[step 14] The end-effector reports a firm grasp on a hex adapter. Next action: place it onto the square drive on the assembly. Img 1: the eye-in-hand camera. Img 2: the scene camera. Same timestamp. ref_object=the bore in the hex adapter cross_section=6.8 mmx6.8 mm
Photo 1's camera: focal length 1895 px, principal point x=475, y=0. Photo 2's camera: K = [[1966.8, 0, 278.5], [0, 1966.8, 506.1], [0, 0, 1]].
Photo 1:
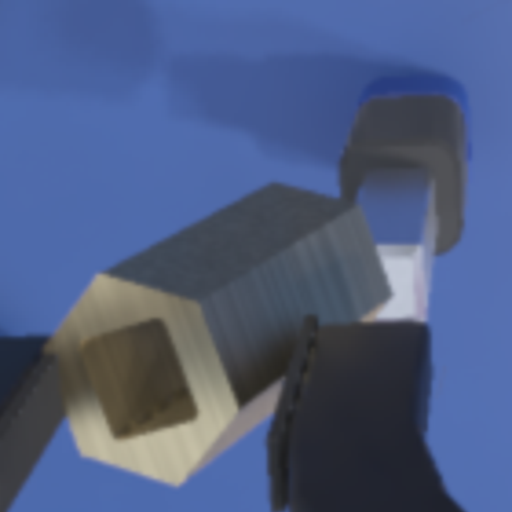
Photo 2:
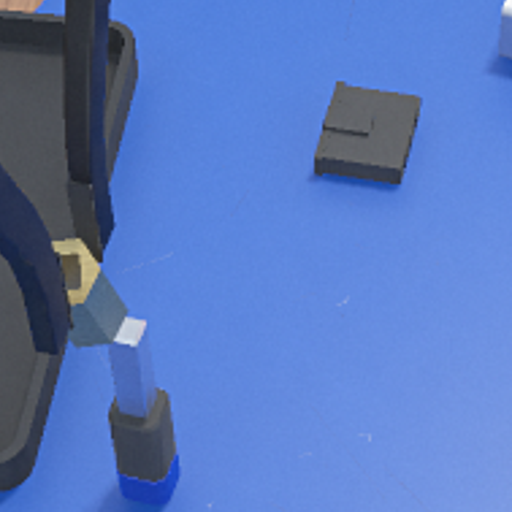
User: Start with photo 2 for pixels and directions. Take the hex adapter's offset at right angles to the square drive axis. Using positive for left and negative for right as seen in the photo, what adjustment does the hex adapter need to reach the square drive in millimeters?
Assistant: -5.9 mm
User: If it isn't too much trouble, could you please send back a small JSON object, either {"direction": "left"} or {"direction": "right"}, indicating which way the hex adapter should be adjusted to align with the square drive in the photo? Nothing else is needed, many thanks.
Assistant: {"direction": "right"}
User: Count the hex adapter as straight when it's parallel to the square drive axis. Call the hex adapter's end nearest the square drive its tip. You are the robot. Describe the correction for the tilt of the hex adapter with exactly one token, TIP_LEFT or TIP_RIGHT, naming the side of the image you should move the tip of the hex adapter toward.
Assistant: TIP_LEFT
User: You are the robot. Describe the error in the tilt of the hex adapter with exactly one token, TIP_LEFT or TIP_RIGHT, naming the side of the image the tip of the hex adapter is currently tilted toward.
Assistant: TIP_RIGHT
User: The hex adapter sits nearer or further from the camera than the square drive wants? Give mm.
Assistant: Nearer, 2.3 mm.
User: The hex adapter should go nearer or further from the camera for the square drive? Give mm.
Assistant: Further, 2.3 mm.
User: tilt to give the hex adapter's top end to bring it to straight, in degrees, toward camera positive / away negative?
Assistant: -18.0°
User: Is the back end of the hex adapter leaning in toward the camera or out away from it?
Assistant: toward
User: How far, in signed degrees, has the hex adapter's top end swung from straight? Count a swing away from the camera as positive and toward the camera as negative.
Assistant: -18.0°
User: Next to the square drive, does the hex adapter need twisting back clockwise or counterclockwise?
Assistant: clockwise
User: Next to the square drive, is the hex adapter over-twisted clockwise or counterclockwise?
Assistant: counterclockwise
